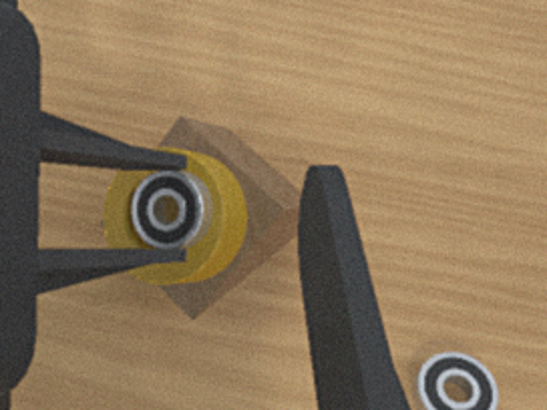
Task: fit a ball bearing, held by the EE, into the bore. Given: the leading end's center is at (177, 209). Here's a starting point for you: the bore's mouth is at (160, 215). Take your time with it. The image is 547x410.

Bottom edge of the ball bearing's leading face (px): (175, 248)
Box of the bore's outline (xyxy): [126, 175, 197, 255]
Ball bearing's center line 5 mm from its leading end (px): (168, 209)
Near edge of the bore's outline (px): (197, 218)
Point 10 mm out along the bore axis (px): (142, 214)
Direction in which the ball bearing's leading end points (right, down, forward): [0.50, 0.02, 0.86]
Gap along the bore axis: 0.5 mm
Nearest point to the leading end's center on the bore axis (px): (159, 215)
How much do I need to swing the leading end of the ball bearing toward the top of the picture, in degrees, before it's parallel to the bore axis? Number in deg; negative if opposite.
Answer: -2
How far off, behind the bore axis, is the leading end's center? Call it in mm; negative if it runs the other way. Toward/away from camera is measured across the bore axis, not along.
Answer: -5.1
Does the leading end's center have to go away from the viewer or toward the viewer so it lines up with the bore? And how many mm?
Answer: Away, 5.1 mm
